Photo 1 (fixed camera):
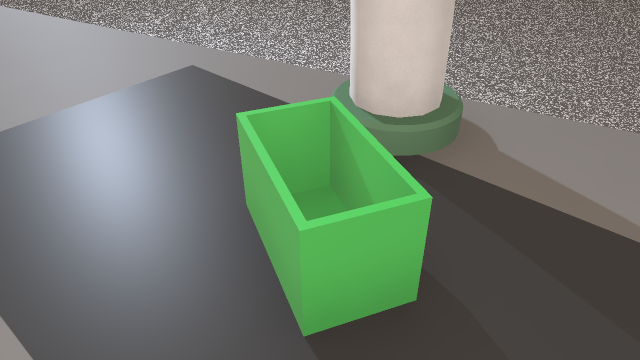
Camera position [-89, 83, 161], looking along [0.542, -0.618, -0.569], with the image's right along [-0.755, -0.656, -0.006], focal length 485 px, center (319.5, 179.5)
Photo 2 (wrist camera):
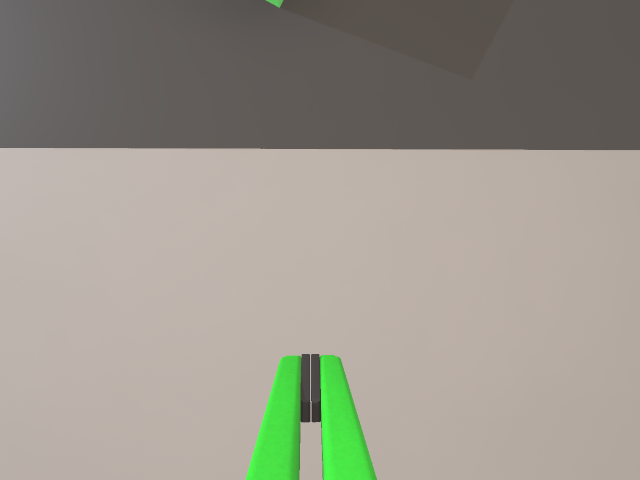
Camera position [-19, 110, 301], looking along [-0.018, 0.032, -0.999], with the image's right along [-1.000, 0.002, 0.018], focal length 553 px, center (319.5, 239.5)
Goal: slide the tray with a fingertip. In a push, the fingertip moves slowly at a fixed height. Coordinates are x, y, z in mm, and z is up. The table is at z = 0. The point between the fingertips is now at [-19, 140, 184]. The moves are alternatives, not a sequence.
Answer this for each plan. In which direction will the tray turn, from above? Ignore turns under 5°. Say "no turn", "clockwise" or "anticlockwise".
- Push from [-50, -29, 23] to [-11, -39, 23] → no turn
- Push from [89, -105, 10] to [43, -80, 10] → clockwise
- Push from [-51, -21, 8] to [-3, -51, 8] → anticlockwise
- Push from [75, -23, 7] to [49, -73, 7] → clockwise
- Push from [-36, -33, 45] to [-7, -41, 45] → no turn
